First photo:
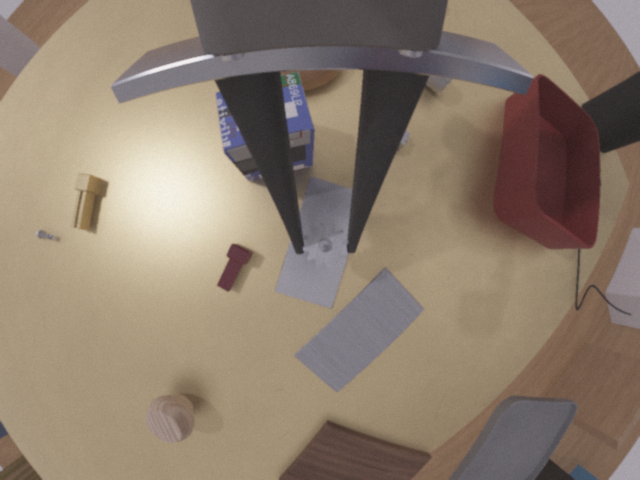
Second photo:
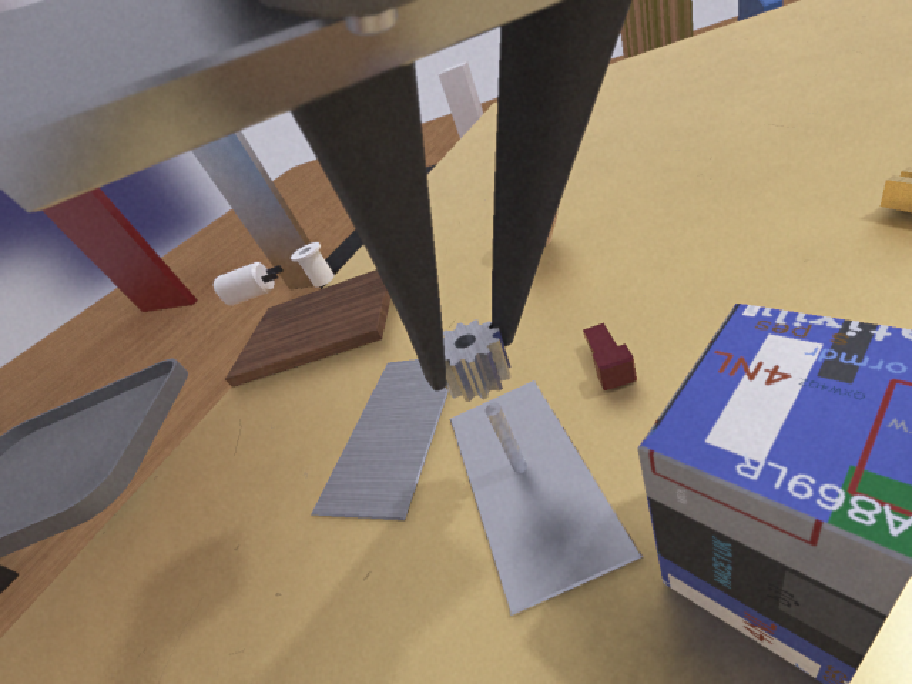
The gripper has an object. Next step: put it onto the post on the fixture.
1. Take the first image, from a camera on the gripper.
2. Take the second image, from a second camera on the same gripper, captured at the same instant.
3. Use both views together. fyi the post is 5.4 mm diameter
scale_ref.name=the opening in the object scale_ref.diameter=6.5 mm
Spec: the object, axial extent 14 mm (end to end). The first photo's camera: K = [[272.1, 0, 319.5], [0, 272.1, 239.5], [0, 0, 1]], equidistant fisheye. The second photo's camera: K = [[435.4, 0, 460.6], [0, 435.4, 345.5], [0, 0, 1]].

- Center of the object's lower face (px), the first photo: [325, 245]
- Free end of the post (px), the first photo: [323, 245]
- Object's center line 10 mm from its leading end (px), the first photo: [325, 245]
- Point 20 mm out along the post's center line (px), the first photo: [326, 245]
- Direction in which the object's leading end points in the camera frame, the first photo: [0.02, 0.03, 1.00]
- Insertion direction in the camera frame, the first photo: [-0.04, 0.03, 1.00]
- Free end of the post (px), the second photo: [493, 409]
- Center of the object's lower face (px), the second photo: [478, 377]
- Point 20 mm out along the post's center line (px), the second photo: [472, 365]
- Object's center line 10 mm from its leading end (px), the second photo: [468, 352]
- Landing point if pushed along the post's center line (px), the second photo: [493, 408]
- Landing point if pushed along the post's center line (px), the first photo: [323, 245]
